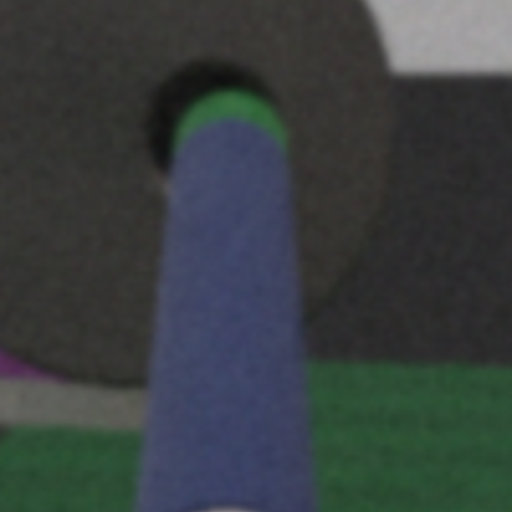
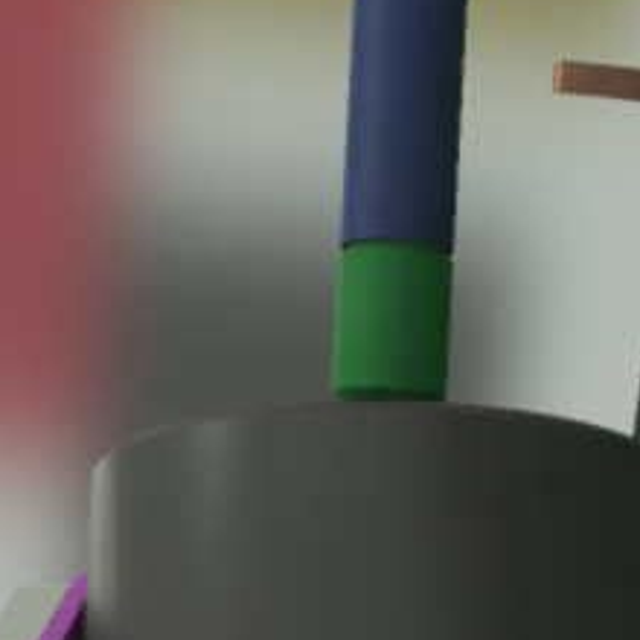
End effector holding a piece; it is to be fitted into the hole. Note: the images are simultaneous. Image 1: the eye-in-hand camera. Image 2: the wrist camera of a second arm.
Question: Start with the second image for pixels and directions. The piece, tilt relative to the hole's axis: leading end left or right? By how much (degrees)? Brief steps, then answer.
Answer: Leading end at [388, 406]
30 mm back along its center line: [406, 66]
If it were straight, that would be at [391, 89]
The difference has a component of 14.8 px right
At about 11.14 px/mm, that's 14.8 / 11.14 = 1.3 mm
Its tail end leans asin(1.3 / 30) = 2° that way, so its leading end points left
Answer: 2 degrees left
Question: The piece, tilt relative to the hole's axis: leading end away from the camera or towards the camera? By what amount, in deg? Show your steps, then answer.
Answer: Leading end at [388, 406]
30 mm back along its center line: [406, 66]
If it were straight, that would be at [391, 89]
The difference has a component of 28.5 px towards the camera
At about 5.36 px/mm, that's 28.5 / 5.36 = 5.3 mm
Its tail end leans asin(5.3 / 30) = 10° that way, so its leading end points away from the camera
Answer: 10 degrees away
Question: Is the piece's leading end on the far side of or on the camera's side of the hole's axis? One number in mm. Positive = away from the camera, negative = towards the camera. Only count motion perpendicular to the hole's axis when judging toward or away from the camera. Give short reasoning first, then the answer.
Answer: The second image: leading end at [388, 406], hole at [389, 500]
The first image: leading end at [231, 146], hole at [212, 135]
Let g be the gap along the axis, d the offset away from the second image's camera, and s the offset to the right in the second image
s ≈ -0.2 mm
In the second image it looks 8.3 mm out along the axis: 0.97 g - 0.23 d = 8.3
In the first image it looks 1.9 mm out along the axis: 0.22 g + 0.75 d + 0.62 s = 1.9
Solving: g = 8.6 mm, d = 0.2 mm
Answer: +0.2
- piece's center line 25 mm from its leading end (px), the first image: [230, 203]
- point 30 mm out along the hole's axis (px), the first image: [273, 185]
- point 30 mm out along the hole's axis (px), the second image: [392, 177]
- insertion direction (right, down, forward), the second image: [-0.01, 0.98, -0.18]
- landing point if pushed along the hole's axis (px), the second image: [387, 501]
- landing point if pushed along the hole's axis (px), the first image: [214, 133]
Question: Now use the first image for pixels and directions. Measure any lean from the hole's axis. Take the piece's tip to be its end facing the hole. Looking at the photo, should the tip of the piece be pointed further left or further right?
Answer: It should be pointed further left.
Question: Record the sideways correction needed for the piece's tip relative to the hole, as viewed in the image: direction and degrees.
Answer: Left, 10°
